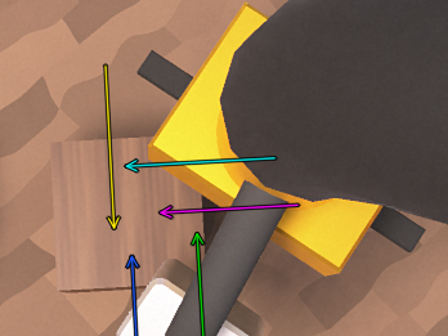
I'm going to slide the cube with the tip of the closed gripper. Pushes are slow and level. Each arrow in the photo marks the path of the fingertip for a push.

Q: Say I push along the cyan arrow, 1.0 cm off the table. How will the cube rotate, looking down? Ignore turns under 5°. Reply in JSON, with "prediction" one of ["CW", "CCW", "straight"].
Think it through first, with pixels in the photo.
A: The push goes from (275, 158) to (126, 166).
In the photo, it goes mostly left.
The center of mass is at (129, 217).
The push's line passes above the center of mass.
Pushing left, above the center of mass, turns it counterclockwise.
Answer: {"prediction": "CCW"}
